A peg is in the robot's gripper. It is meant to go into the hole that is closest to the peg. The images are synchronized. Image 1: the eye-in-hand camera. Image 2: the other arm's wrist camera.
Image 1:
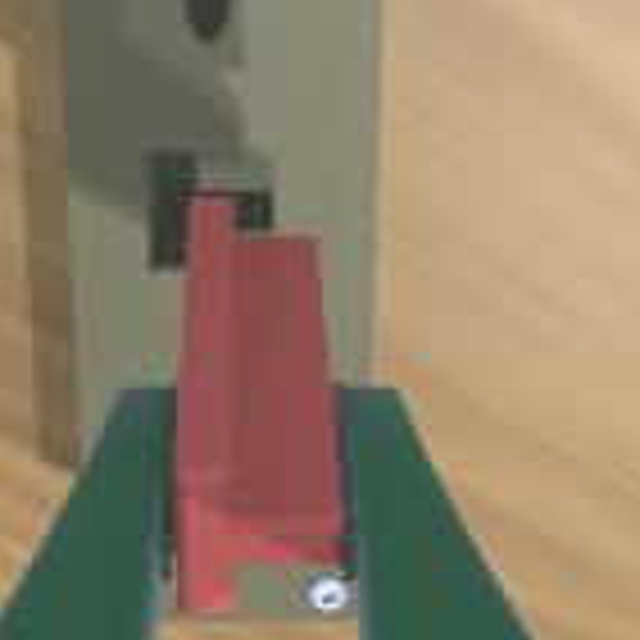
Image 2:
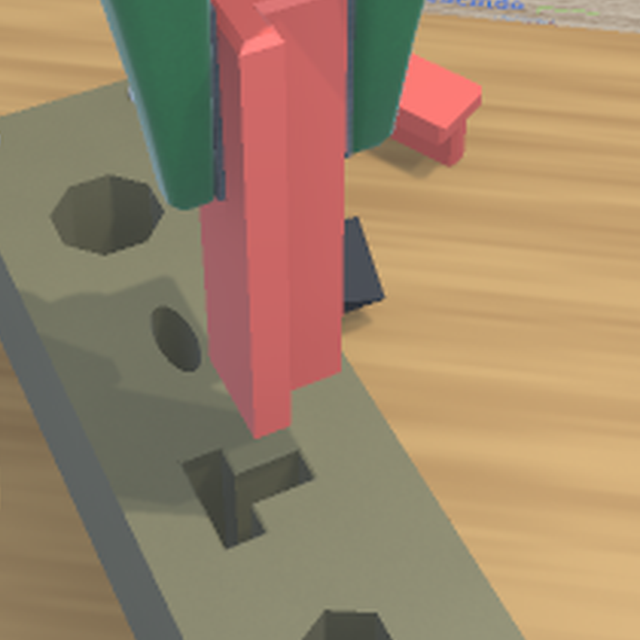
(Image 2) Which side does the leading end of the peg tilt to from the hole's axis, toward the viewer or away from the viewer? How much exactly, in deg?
0 degrees
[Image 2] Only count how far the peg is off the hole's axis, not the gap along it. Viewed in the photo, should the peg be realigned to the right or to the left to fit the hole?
Left
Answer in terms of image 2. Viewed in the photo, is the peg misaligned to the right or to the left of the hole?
Right
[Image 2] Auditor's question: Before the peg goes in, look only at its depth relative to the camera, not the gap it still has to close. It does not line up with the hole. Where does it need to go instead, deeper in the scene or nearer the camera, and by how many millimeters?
Nearer the camera, 4.0 mm
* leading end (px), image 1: [253, 251]
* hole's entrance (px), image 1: [210, 212]
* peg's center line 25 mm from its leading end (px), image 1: [255, 339]
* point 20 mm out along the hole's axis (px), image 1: [208, 273]
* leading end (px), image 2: [283, 383]
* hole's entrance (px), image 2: [255, 483]
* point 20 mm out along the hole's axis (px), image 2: [251, 396]
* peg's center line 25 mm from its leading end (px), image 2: [280, 260]
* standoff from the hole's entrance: 17.6 mm
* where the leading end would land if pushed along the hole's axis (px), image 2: [284, 459]
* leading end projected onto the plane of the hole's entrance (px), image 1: [252, 198]
